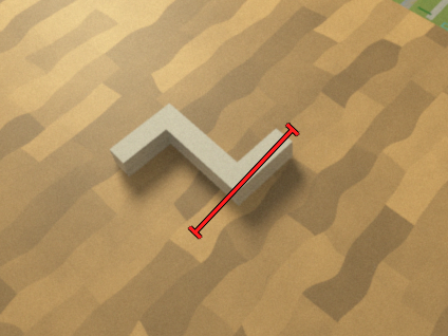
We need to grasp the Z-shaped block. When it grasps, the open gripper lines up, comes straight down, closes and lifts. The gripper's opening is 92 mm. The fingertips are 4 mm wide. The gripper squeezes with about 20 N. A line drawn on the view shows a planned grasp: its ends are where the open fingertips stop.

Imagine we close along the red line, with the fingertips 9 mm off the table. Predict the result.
It's held firmly, and lifts cleanly.
